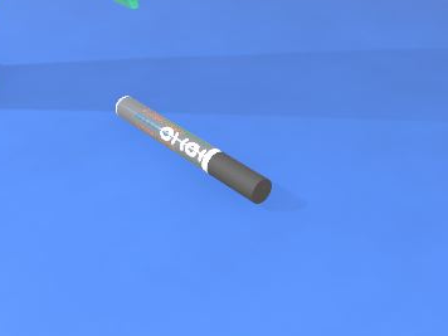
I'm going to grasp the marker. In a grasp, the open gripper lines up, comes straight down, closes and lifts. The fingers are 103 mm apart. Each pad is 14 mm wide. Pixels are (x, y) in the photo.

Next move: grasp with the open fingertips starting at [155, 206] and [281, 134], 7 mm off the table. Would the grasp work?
Yes.
